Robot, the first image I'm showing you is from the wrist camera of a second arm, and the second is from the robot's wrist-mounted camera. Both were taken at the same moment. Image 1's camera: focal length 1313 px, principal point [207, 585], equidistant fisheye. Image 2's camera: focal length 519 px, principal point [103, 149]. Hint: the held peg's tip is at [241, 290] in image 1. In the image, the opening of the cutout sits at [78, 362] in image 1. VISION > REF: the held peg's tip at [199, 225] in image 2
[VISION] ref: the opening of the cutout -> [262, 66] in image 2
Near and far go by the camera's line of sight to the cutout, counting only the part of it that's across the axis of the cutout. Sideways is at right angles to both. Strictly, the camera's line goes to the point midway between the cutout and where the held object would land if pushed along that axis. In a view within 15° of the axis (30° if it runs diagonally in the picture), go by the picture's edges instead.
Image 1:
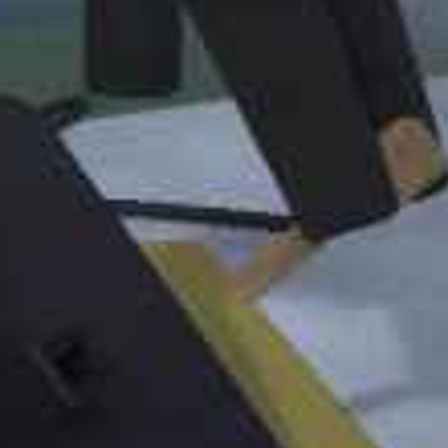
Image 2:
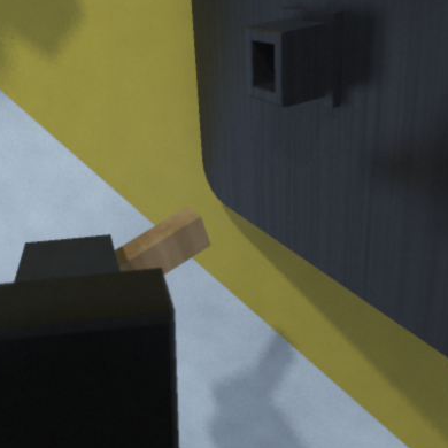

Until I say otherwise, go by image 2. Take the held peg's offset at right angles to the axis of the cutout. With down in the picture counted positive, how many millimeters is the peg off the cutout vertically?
28.6 mm
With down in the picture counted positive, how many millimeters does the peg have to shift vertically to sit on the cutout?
-28.6 mm
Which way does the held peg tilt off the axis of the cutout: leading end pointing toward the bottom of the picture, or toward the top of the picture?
up
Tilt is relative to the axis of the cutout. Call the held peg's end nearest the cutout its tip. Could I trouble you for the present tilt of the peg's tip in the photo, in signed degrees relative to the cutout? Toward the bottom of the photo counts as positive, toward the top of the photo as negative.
-14°
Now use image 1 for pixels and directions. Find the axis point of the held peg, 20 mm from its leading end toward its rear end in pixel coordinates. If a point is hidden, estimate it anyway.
[319, 228]
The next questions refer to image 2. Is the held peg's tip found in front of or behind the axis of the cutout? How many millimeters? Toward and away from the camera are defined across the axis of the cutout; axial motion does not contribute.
19.1 mm behind
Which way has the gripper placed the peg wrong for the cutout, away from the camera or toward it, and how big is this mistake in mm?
Away from the camera, 19.1 mm.
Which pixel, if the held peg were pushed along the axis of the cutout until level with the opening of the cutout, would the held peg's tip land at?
[253, 207]
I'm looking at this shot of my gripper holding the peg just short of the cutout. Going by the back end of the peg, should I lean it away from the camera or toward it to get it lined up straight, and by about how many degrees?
Toward the camera, 5°
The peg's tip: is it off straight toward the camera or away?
Toward, by 5°.
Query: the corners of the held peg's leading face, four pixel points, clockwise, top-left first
[187, 206], [201, 216], [211, 245], [197, 234]
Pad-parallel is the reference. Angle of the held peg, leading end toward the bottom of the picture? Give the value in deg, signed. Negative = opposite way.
-18
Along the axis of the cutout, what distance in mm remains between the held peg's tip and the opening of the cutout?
14.4 mm
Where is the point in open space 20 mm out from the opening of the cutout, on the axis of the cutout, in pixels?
[174, 87]
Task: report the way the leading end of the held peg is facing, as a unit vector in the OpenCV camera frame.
[0.85, -0.47, 0.22]
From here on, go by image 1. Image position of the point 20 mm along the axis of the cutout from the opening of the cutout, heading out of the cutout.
[143, 303]
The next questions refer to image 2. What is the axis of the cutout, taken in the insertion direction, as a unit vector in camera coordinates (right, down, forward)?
[0.93, -0.24, 0.29]
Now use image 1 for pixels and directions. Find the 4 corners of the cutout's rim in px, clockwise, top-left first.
[51, 354], [83, 339], [104, 369], [72, 385]
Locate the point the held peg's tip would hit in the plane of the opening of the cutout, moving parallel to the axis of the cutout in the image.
[195, 328]
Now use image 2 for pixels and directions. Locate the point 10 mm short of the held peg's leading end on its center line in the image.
[162, 248]
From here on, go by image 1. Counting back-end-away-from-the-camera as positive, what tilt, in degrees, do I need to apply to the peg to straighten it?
-14 degrees
